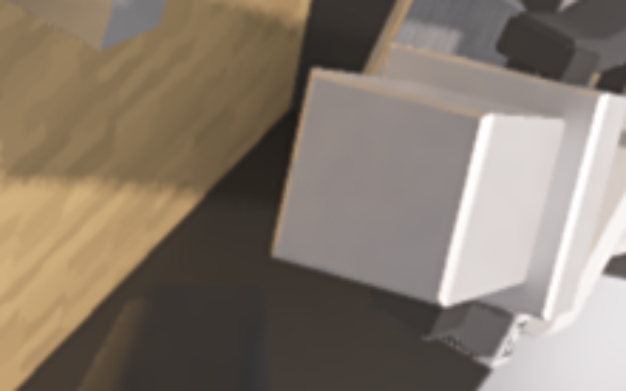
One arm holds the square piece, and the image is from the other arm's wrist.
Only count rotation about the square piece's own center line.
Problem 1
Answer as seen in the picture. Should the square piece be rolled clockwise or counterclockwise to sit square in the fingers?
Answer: clockwise

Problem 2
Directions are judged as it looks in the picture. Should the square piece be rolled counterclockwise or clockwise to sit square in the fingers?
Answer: clockwise

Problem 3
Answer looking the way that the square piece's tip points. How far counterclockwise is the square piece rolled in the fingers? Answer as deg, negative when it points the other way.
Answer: -14

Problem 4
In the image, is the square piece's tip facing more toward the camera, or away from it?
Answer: toward

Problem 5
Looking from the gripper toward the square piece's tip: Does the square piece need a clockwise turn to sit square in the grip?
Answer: no
